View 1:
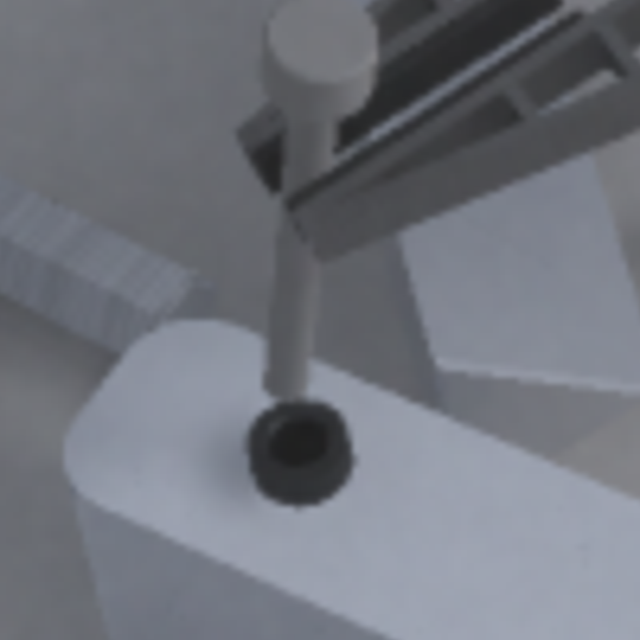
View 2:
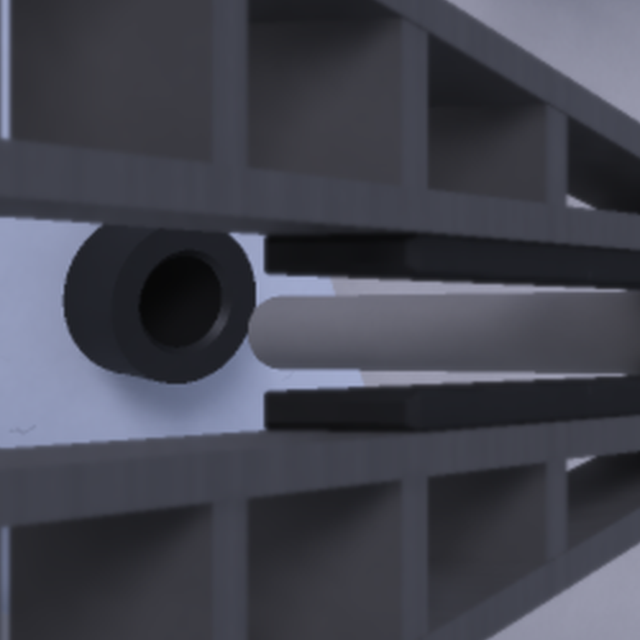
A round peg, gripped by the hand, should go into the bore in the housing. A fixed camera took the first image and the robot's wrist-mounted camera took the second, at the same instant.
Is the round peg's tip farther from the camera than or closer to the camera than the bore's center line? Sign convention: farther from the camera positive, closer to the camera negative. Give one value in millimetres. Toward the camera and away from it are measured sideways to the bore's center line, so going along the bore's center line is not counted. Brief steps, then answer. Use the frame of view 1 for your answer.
View 1: tip at (285, 386), bore at (297, 439)
View 2: tip at (276, 332), bore at (186, 302)
Let g be the gap along the axis, d the offset away from view 1's camera, and s the offset to the right in view 1
s ≈ -0.4 mm
In view 1 it looks 7.0 mm out along the axis: 0.6 g + 0.8 d = 7.0
In view 2 it looks 6.8 mm out along the axis: 0.63 g - 0.17 d - 0.75 s = 6.8
Solving: g = 10.5 mm, d = 0.8 mm
Final answer: 0.8

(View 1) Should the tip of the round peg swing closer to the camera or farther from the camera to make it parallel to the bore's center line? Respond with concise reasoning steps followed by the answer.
Tip at (285, 386)
50 mm back along its center line: (308, 158)
If it were straight, that would be at (239, 135)
The difference has a component of 30.0 px closer to the camera
At about 6.38 px/mm, that's 30.0 / 6.38 = 4.7 mm
Its back end leans asin(4.7 / 50) = 5° that way, so its tip points farther from the camera
Final answer: Closer

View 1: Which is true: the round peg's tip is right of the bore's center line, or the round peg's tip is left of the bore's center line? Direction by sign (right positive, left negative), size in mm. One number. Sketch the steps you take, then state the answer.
Tip at (285, 386), bore at (297, 439)
Gap along the axis ≈ 10.5 mm
Pushed straight in, it lands at (294, 434)
Its miss has a component of 2.7 px left
Scale that way ≈ 7.7 px/mm
Offset = 2.7 / 7.7 = 0.4 mm
Final answer: -0.4

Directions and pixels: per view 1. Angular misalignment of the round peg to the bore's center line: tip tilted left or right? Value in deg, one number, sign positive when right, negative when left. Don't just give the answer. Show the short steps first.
Tip at (285, 386)
50 mm back along its center line: (308, 158)
If it were straight, that would be at (239, 135)
The difference has a component of 63.4 px right
At about 8.39 px/mm, that's 63.4 / 8.39 = 7.6 mm
Its back end leans asin(7.6 / 50) = 9° that way, so its tip points left
Final answer: -9

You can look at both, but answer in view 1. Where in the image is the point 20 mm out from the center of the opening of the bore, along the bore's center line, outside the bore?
(281, 346)

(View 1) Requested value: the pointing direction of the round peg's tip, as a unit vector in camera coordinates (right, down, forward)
[-0.09, 0.55, 0.83]

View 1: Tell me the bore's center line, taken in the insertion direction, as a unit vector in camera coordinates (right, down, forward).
[0.07, 0.61, 0.79]

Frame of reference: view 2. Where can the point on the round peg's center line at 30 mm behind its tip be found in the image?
(538, 332)

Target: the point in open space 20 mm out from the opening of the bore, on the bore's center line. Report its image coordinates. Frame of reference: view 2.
(365, 338)

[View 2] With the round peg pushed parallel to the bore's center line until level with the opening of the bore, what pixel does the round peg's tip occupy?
(185, 314)

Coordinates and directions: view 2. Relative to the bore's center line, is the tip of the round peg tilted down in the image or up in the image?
Down

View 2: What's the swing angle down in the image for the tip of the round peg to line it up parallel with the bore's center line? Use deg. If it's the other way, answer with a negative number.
-7
